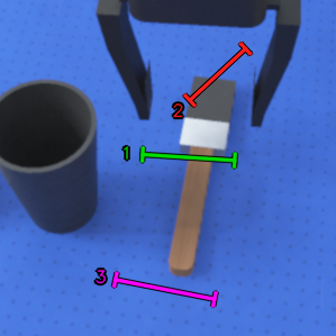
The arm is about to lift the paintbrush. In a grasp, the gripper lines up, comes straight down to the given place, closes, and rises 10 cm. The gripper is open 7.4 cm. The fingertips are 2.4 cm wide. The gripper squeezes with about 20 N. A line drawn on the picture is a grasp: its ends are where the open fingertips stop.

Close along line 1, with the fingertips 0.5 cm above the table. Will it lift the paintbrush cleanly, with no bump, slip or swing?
Yes
